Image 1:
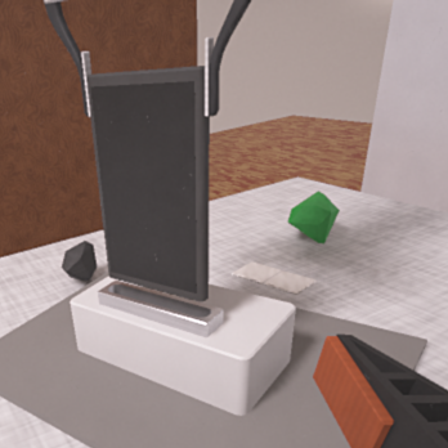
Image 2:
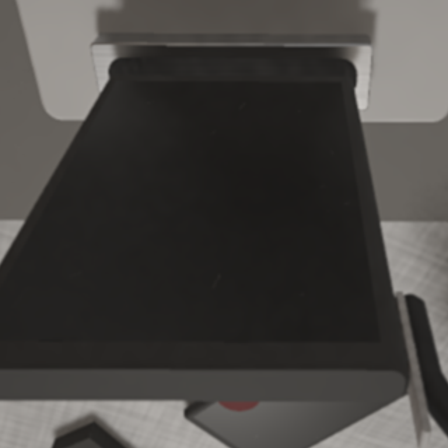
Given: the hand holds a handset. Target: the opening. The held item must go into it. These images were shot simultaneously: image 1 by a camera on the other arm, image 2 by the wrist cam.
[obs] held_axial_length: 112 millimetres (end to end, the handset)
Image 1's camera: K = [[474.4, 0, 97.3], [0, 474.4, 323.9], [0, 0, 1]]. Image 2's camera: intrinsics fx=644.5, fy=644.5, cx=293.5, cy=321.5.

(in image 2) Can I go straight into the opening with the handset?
Yes. It's lined up and straight, so guide it straight in.

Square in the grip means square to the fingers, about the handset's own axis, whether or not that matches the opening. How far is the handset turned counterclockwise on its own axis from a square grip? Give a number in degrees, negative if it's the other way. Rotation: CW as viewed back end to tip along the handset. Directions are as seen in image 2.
0
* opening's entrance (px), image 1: (156, 299)
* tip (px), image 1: (155, 287)
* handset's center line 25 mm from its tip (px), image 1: (153, 246)
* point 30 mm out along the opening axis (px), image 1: (153, 252)
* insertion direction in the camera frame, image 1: [0.12, 0.85, 0.51]
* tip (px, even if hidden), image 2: (231, 89)
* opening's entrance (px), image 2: (233, 78)
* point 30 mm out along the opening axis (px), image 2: (224, 122)
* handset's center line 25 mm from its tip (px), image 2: (223, 128)
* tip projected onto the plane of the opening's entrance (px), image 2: (233, 78)
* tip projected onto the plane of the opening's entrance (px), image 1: (156, 299)
